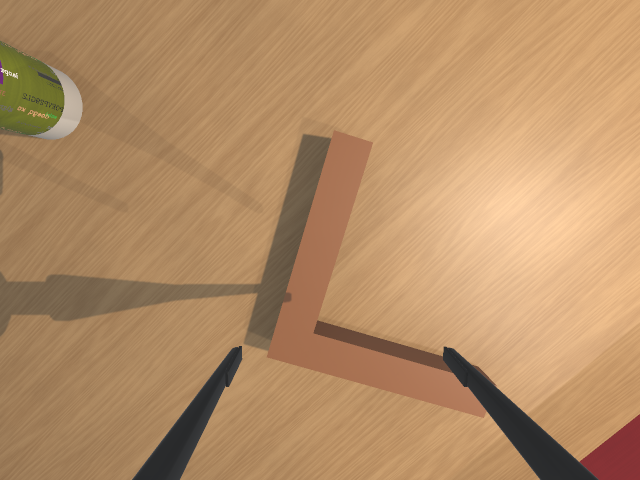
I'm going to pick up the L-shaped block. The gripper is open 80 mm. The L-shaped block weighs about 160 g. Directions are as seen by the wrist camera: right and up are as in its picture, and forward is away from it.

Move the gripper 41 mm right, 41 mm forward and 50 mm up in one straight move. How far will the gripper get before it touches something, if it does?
All the way
